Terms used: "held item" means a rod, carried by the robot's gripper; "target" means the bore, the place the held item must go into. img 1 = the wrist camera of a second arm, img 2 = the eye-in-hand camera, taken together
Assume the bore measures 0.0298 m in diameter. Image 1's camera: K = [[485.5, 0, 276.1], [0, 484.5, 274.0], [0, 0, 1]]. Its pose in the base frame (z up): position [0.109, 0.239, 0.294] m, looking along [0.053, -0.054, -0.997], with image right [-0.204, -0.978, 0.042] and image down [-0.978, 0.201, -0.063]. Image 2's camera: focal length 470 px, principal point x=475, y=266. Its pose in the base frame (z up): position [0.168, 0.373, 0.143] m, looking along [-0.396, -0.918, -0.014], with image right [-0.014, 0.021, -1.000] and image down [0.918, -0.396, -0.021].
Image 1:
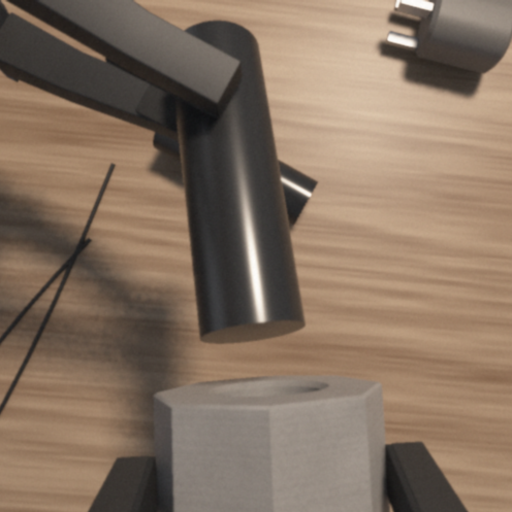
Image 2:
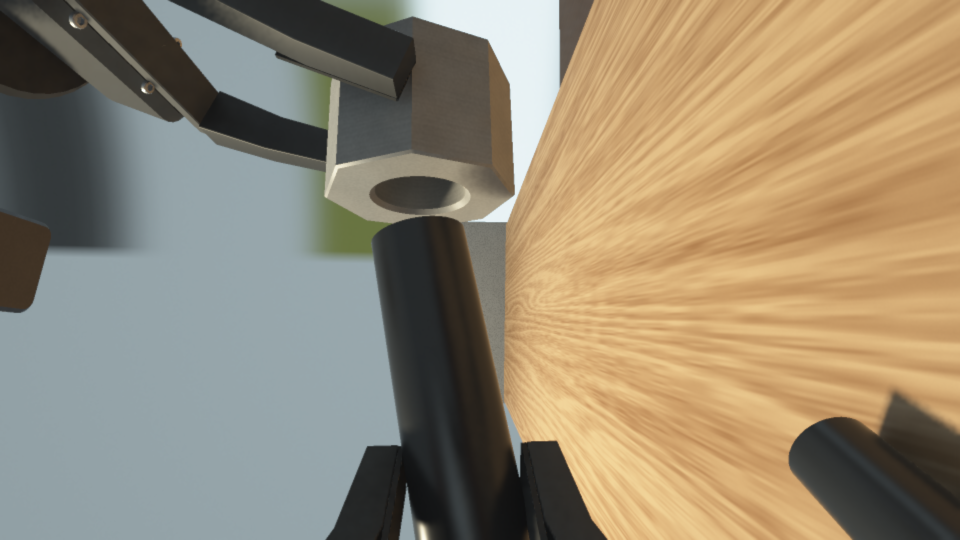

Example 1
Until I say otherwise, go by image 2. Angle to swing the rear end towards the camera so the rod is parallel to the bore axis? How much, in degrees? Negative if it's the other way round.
-7
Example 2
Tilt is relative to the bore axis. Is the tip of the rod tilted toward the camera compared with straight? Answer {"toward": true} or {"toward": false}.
{"toward": false}
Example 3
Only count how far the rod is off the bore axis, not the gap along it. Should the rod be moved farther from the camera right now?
Yes
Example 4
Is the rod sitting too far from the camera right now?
No
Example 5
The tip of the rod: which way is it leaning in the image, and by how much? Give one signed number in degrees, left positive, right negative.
10°
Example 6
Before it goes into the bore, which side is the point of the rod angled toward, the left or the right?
It's angled toward the left.
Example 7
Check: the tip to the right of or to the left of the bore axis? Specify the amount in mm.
left, 0.5 mm
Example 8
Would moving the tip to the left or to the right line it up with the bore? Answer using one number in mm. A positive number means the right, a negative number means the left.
0.5
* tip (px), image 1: x=253, y=333
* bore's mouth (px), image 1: x=268, y=387
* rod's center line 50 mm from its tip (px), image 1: x=231, y=172
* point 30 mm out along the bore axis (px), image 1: x=263, y=278
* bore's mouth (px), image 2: x=420, y=197
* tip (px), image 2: x=418, y=237
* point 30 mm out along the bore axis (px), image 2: x=420, y=286
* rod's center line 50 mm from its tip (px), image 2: x=448, y=399
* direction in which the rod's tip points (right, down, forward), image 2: [-0.21, -0.92, 0.33]
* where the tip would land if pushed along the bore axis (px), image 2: x=418, y=193
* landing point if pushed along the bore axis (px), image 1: x=255, y=388
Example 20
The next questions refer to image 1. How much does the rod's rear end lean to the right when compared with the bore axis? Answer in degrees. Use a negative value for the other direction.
-6
